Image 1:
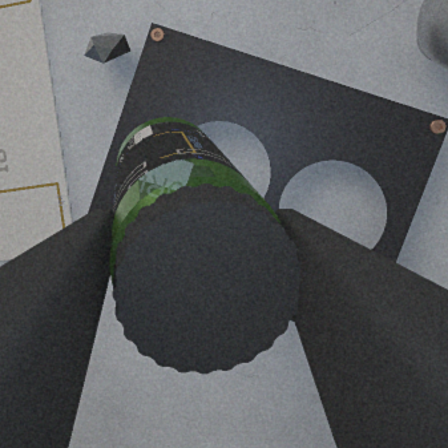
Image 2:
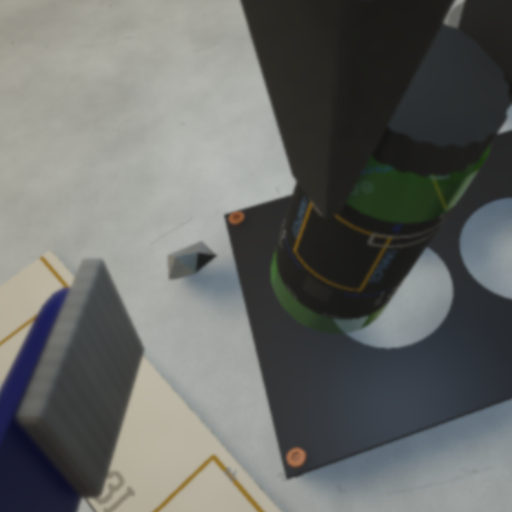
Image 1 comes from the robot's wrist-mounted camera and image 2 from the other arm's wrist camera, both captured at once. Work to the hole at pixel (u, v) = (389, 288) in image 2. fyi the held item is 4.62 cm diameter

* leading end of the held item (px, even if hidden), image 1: (166, 165)
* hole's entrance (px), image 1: (218, 172)
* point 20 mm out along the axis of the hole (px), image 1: (216, 175)
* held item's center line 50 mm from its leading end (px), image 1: (179, 202)
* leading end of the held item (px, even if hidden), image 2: (331, 278)
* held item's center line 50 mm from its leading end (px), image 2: (365, 206)
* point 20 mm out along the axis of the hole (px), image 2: (387, 263)
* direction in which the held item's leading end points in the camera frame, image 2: [-0.28, 0.54, 0.79]
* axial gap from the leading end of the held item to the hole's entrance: 28.0 mm
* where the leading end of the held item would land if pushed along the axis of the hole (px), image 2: (339, 311)
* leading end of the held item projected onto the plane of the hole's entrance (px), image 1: (175, 163)
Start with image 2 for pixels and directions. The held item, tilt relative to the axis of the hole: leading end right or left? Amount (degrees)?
left, 19 degrees
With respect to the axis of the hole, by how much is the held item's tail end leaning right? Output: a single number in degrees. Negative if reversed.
+19
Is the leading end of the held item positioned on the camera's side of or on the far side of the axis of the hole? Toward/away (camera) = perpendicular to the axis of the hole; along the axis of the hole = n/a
camera's side
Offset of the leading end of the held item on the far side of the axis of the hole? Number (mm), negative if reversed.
-7.0
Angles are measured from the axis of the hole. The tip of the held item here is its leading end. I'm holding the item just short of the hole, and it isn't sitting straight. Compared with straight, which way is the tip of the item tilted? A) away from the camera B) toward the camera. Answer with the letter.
A
